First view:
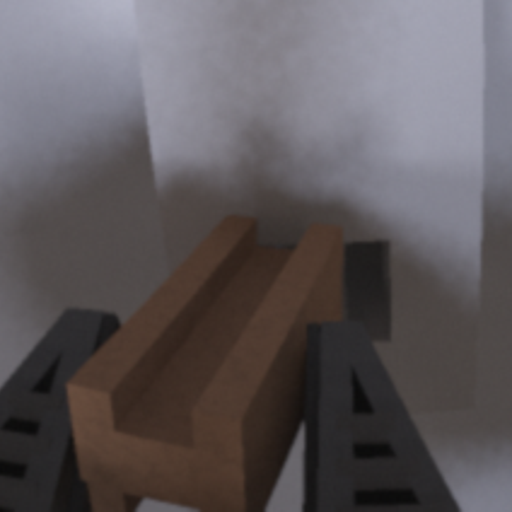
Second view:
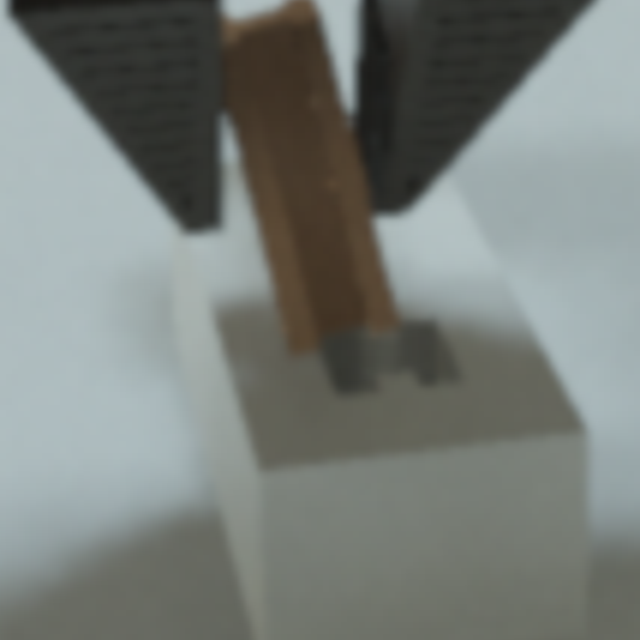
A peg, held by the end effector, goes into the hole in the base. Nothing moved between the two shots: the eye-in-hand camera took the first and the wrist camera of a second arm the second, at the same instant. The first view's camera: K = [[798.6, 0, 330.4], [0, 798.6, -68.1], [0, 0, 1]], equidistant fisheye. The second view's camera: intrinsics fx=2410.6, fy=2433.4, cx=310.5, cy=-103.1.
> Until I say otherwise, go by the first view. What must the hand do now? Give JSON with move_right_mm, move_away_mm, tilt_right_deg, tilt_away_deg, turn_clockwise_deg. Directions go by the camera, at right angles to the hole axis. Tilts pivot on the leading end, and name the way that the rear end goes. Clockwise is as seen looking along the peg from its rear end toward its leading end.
{"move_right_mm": 5.4, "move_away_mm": 4.9, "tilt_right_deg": 12, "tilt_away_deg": 7, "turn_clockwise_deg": -3}
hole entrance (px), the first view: (327, 296)
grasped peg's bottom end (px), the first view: (284, 273)
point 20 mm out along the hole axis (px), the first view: (327, 400)
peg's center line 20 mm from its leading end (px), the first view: (233, 354)
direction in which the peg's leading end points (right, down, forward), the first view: [0.20, -0.01, 0.98]
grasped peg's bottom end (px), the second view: (339, 321)
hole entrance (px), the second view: (387, 356)
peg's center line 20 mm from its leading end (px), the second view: (300, 171)
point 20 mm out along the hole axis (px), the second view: (384, 208)
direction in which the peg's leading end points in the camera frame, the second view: [0.24, 0.95, 0.21]
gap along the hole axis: 2.5 mm
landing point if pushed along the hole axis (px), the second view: (339, 339)
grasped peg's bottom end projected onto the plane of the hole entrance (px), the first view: (285, 262)
